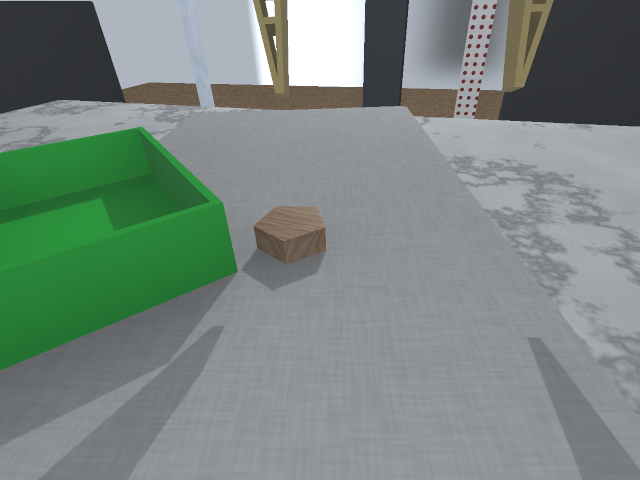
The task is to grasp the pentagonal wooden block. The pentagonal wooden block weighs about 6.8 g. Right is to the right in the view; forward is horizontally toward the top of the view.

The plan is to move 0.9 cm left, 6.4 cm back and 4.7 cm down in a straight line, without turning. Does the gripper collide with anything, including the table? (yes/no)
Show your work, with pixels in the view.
Path of the gripper's tip: (394, 92) to (390, 256)
Height above the table: 6.7 cm to 2.1 cm
Nothing is in the way.
Answer: no
